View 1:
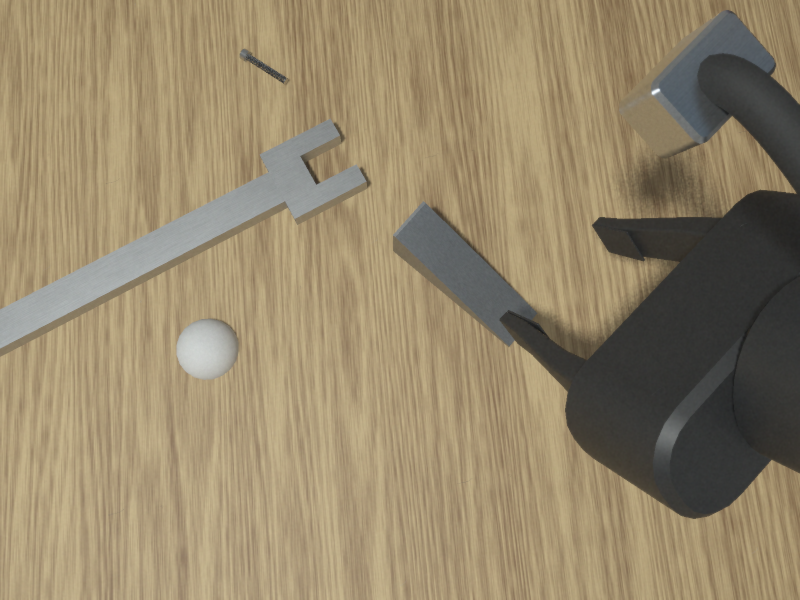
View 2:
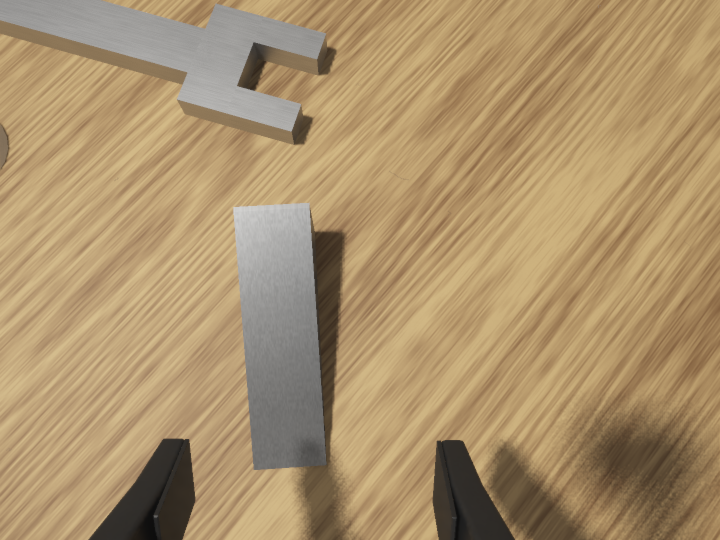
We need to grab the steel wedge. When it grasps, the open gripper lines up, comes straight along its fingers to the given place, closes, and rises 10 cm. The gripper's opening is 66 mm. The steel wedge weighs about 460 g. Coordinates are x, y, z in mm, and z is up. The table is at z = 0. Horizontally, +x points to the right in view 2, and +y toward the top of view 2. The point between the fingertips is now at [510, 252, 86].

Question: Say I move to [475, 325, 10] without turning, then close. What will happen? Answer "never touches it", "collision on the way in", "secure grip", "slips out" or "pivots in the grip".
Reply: secure grip

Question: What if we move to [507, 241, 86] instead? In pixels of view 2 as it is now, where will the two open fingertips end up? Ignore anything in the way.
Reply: [180, 512] and [425, 513]

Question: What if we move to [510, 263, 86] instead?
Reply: [195, 429] and [433, 430]
